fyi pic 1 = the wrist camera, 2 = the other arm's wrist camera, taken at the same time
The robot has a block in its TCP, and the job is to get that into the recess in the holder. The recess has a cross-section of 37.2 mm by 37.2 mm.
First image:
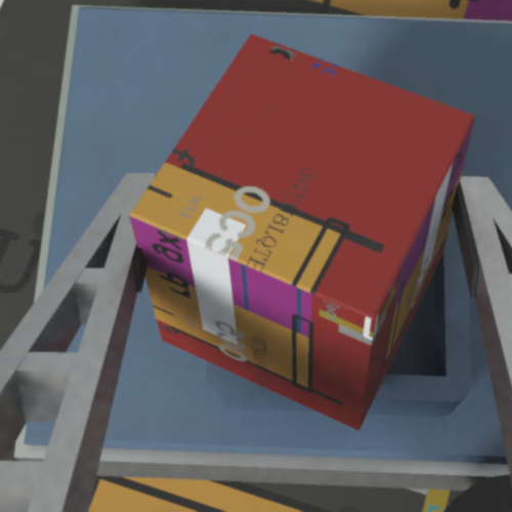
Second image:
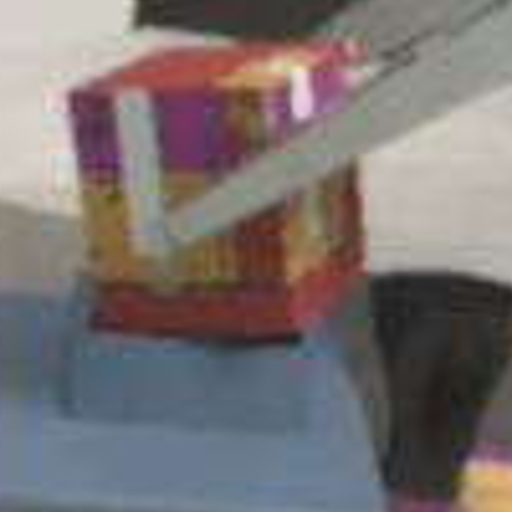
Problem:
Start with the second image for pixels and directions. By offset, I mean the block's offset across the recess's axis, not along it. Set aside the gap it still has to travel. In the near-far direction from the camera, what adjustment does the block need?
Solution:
Move it farther from the camera.
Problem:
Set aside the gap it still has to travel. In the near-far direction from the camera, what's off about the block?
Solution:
It's too near the camera.
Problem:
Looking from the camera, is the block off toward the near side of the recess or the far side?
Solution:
Near side
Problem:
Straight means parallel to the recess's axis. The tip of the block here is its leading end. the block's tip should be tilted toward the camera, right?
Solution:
yes
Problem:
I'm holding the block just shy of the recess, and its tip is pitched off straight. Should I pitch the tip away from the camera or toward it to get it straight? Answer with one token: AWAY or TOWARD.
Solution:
TOWARD
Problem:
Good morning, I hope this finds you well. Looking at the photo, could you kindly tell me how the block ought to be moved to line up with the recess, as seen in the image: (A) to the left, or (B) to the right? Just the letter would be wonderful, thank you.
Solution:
A
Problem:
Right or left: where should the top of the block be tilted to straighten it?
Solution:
right
